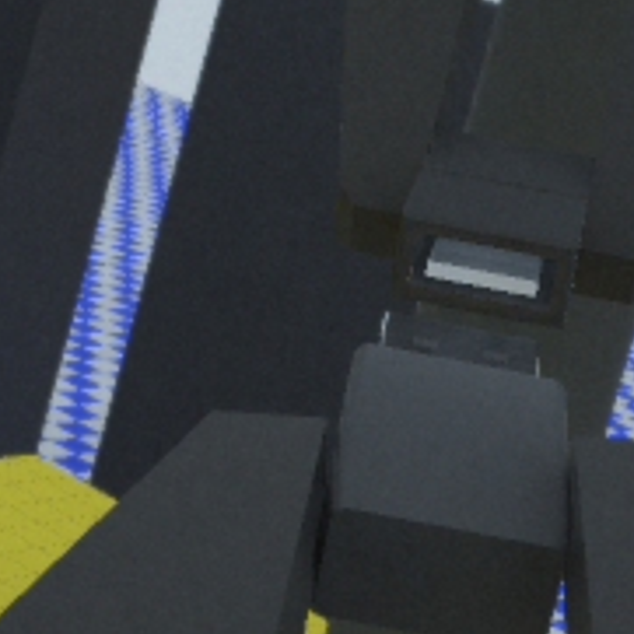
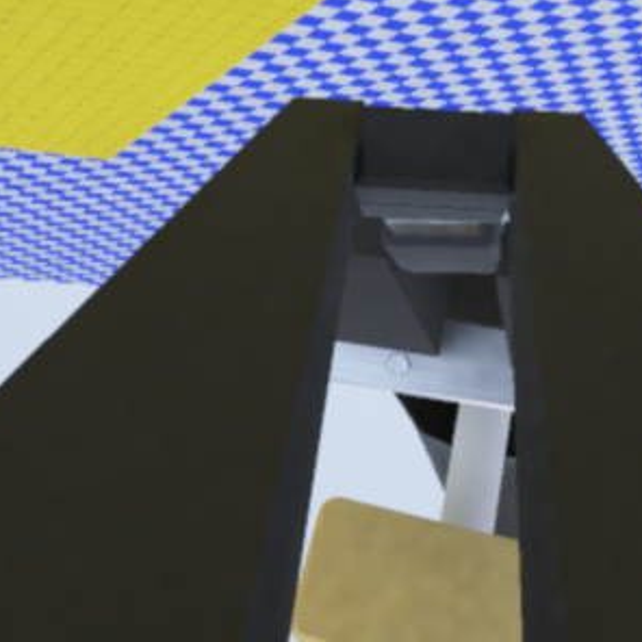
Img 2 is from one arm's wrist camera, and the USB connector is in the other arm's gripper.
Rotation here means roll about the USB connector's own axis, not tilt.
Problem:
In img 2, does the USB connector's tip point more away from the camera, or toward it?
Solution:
toward

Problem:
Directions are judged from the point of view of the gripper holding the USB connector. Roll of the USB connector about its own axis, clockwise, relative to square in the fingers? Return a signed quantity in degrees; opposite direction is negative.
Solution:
7
